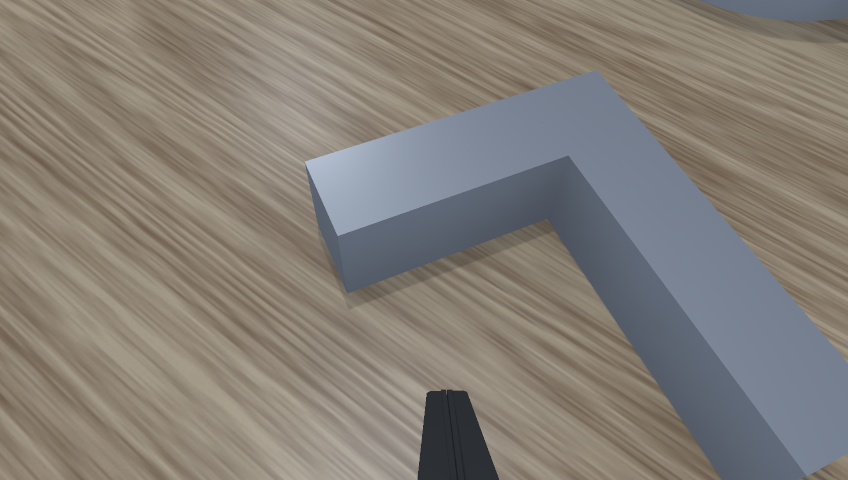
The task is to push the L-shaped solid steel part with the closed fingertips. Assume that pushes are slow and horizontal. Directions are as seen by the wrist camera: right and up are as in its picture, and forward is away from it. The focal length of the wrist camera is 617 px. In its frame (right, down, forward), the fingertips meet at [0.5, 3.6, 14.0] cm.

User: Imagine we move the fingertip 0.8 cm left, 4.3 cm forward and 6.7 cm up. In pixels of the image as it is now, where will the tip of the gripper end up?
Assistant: [414, 136]

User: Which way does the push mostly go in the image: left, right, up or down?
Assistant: up

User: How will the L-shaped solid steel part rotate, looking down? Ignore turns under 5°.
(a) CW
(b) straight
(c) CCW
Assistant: a
